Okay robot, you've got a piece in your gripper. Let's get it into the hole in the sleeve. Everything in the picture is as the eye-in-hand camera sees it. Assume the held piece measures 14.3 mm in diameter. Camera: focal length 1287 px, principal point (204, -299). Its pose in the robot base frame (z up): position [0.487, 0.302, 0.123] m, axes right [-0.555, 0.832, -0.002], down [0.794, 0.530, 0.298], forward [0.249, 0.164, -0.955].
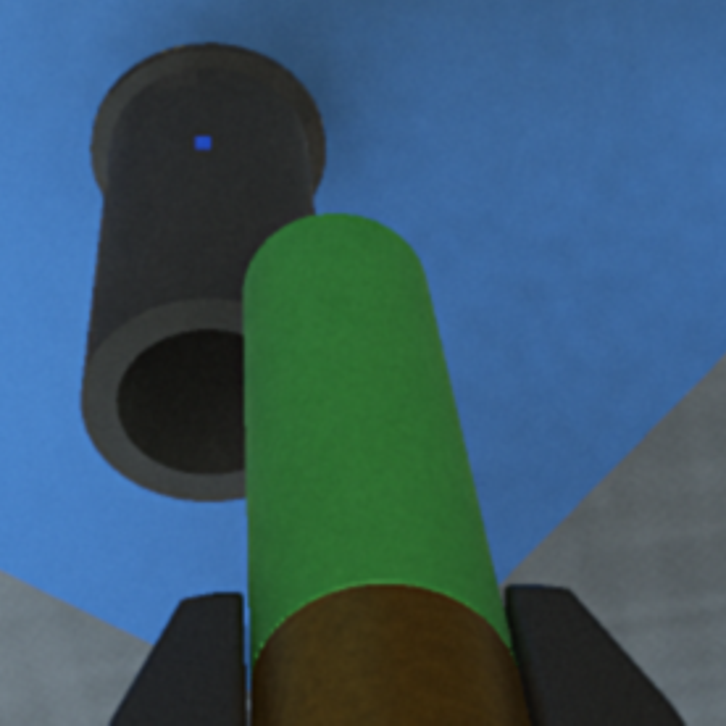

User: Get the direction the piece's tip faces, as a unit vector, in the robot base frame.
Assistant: [0.07, 0.07, -1.00]
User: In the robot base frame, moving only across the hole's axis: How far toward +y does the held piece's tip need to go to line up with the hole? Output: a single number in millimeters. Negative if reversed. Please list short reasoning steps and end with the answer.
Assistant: Move to the right ≈ -10.6 mm, along [-0.61, 0.80, 0.00]
Move further from the camera ≈ 12.0 mm, along [0.80, 0.61, 0.00]
y: -10.6 × 0.8 + 12.0 × 0.61 = -1.2 mm
=> -1.2
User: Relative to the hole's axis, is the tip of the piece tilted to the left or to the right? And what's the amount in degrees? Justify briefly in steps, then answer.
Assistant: Tip at (335, 292)
30 mm back along its center line: (379, 651)
If it were straight, that would be at (387, 692)
The difference has a component of 6.5 px to the left
At about 18.26 px/mm, that's 6.5 / 18.26 = 0.4 mm
Its rear end leans asin(0.4 / 30) = 1° that way, so its tip points to the right
=> right, 1 deg
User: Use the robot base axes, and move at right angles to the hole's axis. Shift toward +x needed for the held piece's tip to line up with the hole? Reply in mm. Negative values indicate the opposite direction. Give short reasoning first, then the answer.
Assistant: Move to the right ≈ -10.6 mm, along [-0.61, 0.80, 0.00]
Move further from the camera ≈ 12.0 mm, along [0.80, 0.61, 0.00]
x: -10.6 × -0.61 + 12.0 × 0.8 = 16.1 mm
=> 16.1
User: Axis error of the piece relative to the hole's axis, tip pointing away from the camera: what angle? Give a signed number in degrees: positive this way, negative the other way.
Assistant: 6
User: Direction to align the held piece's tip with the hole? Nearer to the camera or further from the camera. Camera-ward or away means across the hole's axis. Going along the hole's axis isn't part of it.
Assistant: further
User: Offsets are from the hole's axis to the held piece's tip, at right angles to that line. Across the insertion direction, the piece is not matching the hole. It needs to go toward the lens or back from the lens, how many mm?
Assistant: Back from the lens, 12.0 mm.
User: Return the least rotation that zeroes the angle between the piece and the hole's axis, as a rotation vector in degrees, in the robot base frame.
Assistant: [-4, 4, 0]
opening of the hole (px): (208, 403)
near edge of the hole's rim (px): (202, 329)
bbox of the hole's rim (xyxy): [116, 329, 300, 475]
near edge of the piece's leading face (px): (331, 209)
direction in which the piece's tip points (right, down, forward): [0.02, -0.20, 0.98]
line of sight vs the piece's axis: 37 deg
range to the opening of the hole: 12.0 cm
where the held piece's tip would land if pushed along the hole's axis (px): (333, 276)
